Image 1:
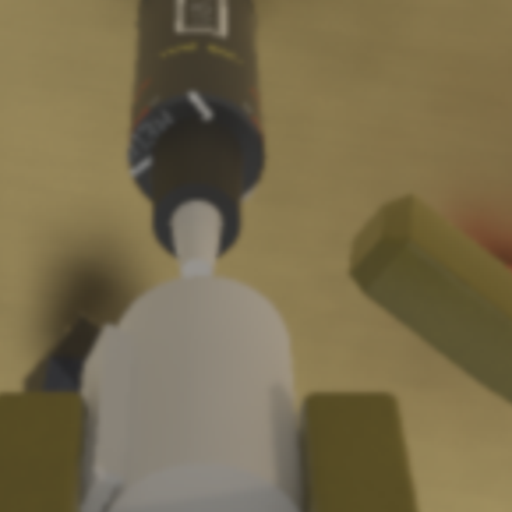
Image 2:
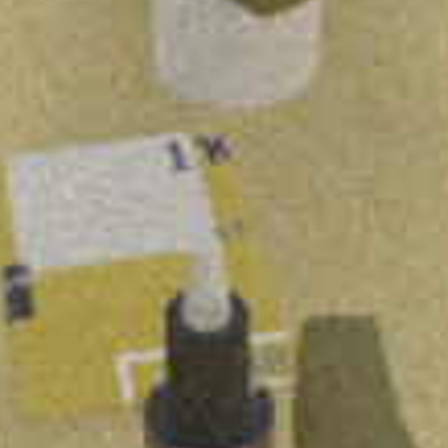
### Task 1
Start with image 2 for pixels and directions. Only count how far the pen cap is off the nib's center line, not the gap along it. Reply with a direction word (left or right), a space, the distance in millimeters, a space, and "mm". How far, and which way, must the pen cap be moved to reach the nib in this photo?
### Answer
left 4 mm
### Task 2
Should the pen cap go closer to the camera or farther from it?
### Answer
Closer
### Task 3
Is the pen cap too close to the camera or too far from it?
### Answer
Too far
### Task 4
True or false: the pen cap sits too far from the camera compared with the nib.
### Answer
True
